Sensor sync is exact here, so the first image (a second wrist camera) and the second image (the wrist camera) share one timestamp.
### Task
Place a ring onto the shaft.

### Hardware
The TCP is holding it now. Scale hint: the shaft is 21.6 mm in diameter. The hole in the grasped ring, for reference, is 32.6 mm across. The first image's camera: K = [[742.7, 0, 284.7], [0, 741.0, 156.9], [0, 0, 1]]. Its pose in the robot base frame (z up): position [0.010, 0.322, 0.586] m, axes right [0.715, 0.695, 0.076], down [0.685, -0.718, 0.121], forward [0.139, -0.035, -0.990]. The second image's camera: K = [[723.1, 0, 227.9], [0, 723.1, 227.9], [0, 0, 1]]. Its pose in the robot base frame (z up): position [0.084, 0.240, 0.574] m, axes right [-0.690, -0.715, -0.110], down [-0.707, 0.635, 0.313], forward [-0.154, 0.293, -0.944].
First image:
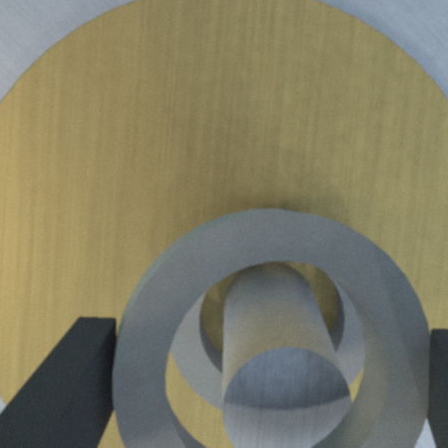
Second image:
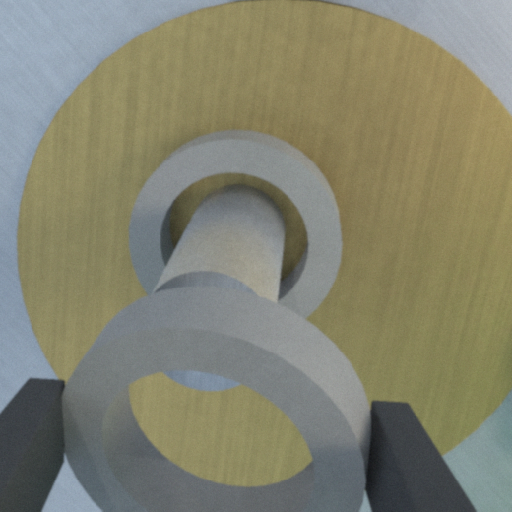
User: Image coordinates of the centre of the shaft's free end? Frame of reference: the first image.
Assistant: x=287, y=409
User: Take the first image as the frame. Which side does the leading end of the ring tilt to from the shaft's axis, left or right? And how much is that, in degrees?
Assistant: 9° left
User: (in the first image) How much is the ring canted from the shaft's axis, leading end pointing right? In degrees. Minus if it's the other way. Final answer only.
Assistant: -9
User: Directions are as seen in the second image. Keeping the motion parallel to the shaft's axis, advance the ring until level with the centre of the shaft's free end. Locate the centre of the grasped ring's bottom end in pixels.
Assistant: x=227, y=394
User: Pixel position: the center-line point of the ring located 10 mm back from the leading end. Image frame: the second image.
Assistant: x=207, y=454
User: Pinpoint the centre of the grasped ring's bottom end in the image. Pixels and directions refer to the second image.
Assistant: x=224, y=410
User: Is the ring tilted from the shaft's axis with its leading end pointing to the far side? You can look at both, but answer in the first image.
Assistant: yes
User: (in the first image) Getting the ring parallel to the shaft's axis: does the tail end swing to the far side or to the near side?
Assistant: far side
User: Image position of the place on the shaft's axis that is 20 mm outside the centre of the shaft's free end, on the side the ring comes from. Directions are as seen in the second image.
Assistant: x=186, y=398
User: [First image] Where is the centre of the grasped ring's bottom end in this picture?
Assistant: x=266, y=357
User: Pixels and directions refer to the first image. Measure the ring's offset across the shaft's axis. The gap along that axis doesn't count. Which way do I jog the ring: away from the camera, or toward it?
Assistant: away
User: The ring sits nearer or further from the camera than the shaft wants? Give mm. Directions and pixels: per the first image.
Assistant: Nearer, 11.6 mm.
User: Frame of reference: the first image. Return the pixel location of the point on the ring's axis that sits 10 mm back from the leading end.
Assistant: x=279, y=373
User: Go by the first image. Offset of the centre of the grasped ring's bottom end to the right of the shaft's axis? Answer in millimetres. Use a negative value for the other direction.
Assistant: -2.1
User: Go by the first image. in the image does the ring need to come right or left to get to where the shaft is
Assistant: right
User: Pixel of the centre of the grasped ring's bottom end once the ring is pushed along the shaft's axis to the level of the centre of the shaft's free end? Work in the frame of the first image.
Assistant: x=264, y=345
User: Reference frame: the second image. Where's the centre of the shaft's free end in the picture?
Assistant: x=206, y=332
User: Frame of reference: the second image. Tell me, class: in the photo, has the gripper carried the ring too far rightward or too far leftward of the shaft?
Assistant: It has carried it too far rightward.
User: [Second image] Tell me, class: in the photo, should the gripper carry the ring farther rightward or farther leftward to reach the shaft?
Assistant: It should carry it farther leftward.
